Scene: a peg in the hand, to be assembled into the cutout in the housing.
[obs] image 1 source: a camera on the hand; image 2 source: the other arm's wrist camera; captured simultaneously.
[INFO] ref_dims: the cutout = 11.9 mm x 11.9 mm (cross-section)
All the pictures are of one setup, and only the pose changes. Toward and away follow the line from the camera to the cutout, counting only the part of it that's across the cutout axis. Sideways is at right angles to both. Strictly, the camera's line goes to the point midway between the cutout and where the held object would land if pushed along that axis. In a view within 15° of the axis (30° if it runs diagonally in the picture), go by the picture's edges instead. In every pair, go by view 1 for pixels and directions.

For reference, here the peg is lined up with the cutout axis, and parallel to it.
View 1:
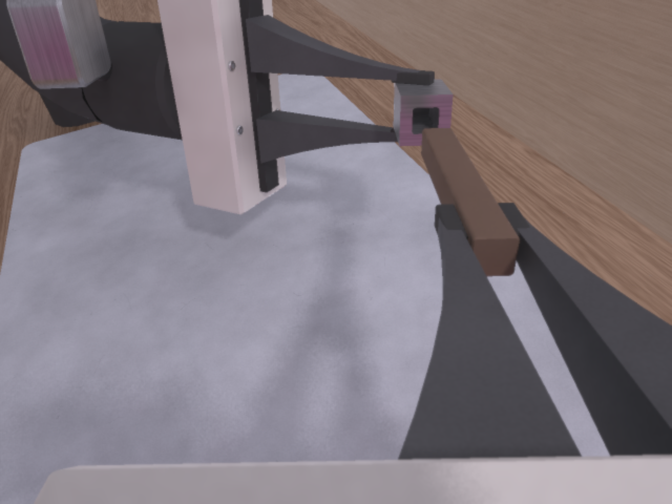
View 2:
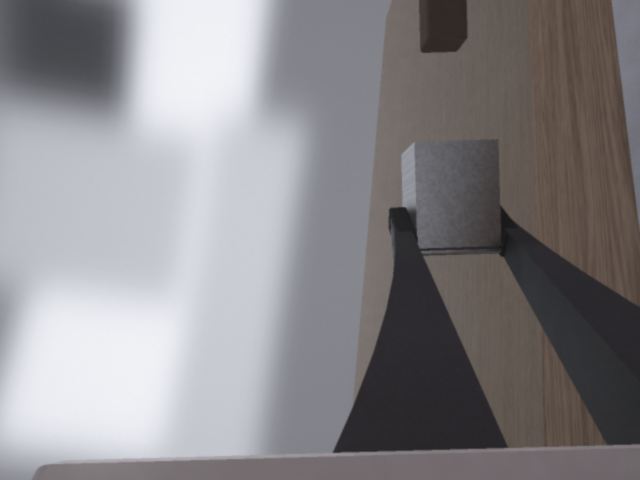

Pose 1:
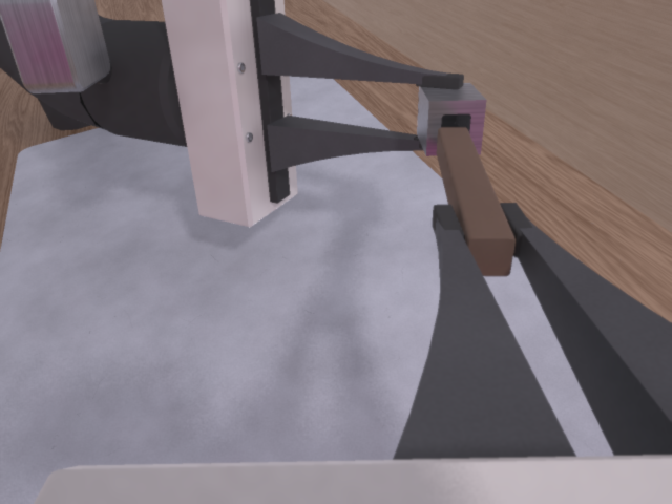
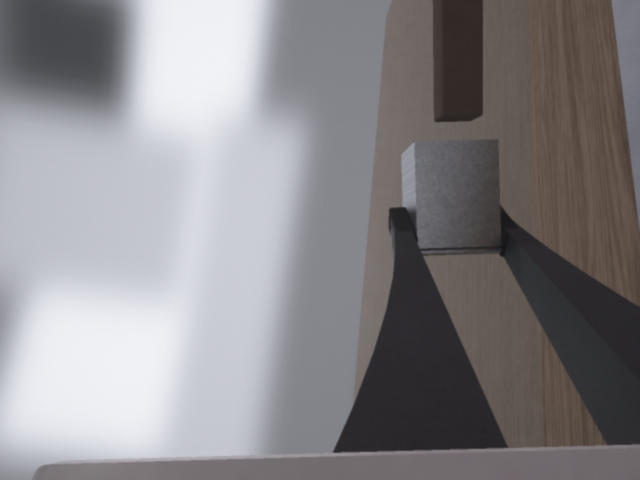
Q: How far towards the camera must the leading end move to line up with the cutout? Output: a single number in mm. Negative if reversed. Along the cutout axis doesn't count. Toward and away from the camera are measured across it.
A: 0.9
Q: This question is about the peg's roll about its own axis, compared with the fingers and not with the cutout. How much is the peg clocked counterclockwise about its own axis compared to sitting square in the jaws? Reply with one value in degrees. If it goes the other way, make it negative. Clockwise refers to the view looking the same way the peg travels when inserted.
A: 0
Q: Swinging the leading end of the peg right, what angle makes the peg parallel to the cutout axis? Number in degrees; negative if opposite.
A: -4
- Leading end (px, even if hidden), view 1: (451, 141)
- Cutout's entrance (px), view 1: (455, 128)

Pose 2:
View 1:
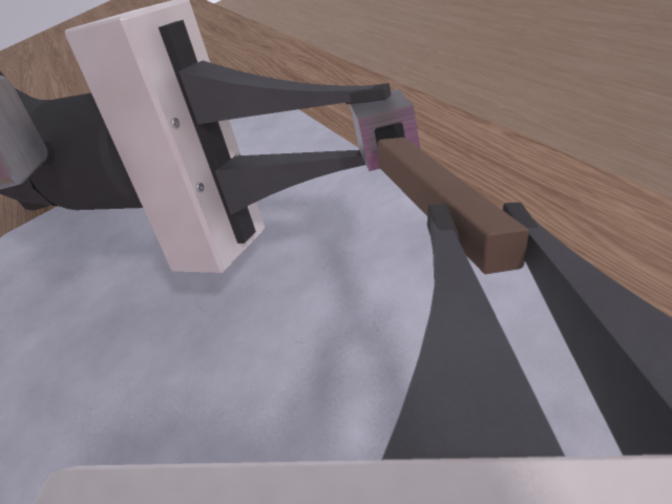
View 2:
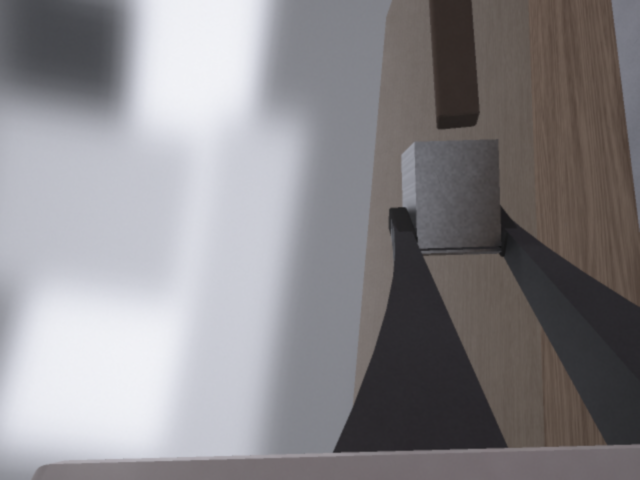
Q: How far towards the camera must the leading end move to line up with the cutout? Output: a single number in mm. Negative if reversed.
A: 2.5
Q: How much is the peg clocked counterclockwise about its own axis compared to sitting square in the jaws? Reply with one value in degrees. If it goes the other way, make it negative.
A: 0
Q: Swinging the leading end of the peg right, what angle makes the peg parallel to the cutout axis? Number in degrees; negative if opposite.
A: 7
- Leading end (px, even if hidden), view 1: (391, 152)
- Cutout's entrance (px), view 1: (390, 139)

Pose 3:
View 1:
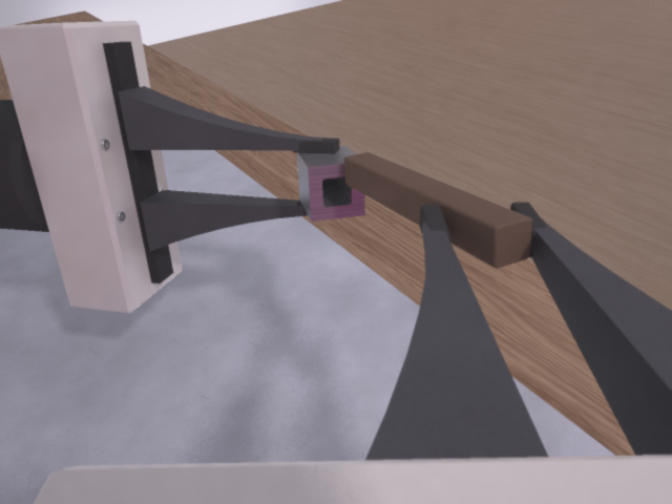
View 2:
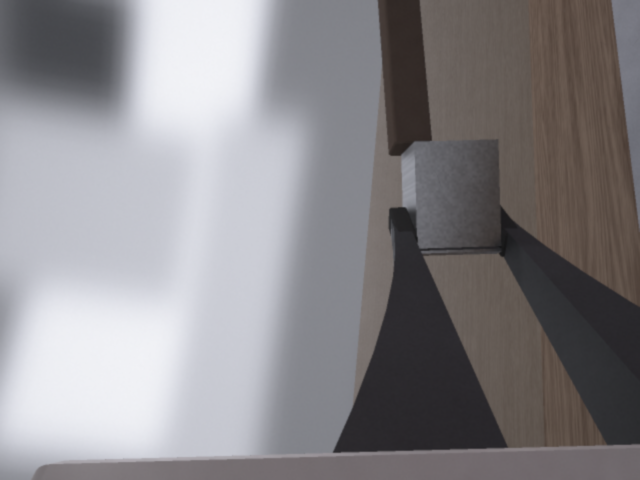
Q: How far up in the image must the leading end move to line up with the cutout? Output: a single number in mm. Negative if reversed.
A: -9.5
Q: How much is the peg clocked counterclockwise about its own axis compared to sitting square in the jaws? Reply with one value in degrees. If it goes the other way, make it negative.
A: 4
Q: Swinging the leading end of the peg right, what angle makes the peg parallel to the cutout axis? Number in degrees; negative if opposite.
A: 11
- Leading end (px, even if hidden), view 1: (357, 168)
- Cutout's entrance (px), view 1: (337, 192)

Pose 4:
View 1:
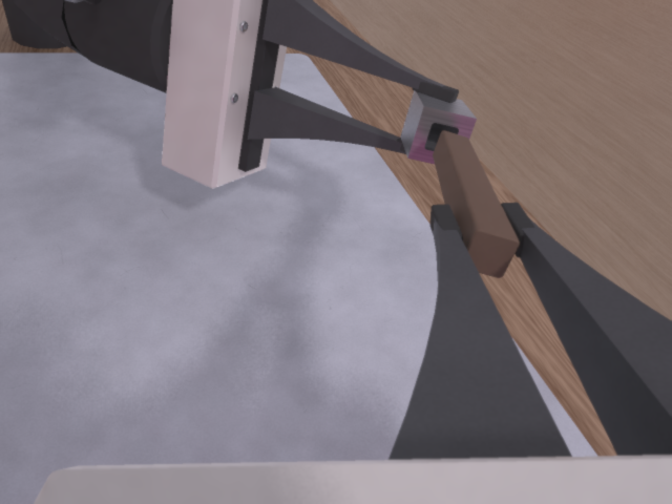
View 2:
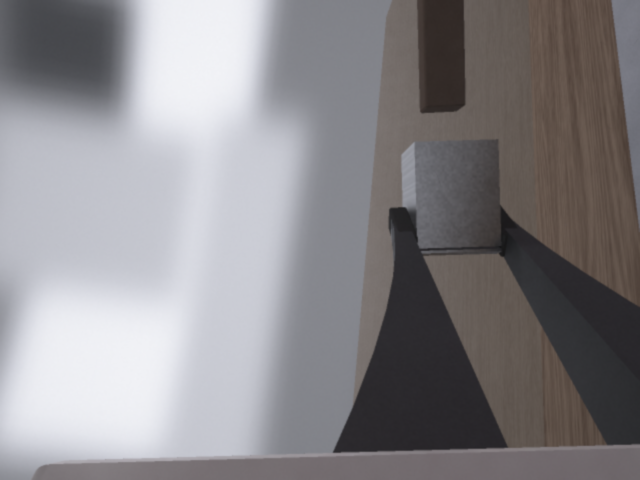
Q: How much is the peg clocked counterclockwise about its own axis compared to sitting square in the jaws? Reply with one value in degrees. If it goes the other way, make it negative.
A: -17
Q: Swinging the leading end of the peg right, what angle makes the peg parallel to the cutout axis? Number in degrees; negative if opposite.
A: -3
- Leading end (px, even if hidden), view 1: (450, 147)
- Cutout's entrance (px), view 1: (441, 138)
